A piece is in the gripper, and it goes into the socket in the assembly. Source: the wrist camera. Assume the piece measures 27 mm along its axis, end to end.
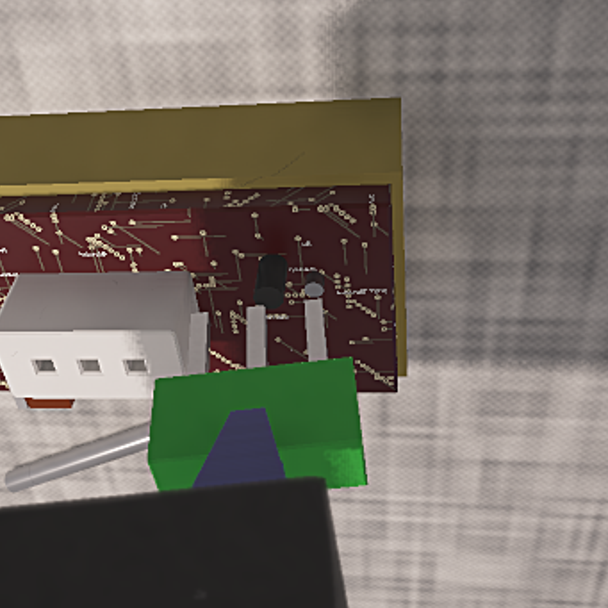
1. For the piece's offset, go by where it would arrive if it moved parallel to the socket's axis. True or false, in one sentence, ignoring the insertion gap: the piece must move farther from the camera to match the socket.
True, it must move farther from the camera.
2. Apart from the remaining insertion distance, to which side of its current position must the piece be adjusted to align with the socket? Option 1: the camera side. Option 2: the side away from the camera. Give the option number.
2
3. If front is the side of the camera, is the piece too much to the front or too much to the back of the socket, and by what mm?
Too much to the front, 31.2 mm.
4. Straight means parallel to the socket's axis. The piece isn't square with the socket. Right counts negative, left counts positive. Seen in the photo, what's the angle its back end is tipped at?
-7°
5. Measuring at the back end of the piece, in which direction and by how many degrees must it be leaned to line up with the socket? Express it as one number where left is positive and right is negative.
+7°
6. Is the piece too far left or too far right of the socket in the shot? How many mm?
Right, 22.5 mm
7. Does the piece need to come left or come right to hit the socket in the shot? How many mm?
Left, 22.5 mm
